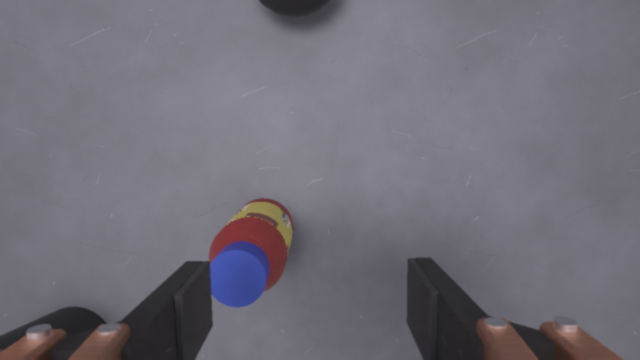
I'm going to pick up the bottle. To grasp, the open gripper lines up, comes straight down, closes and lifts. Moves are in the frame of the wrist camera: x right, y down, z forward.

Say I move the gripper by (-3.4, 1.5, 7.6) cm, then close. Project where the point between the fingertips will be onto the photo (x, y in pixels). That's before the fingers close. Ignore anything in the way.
(248, 283)

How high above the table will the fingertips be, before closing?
8.3 cm

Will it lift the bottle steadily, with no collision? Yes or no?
Yes
